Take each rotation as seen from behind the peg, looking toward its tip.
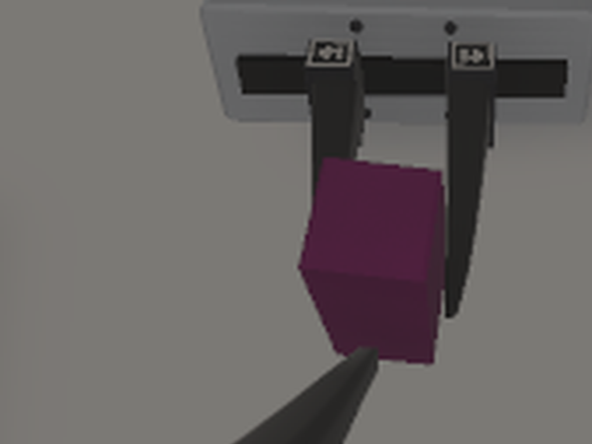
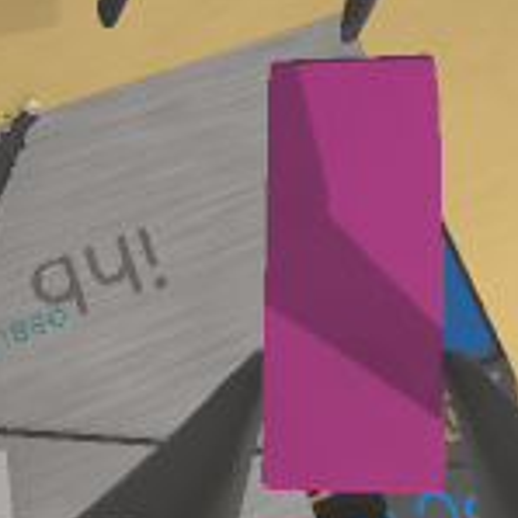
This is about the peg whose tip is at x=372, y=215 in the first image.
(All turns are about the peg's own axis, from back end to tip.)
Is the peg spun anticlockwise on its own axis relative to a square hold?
yes
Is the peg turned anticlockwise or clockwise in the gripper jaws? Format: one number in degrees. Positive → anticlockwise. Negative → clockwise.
7
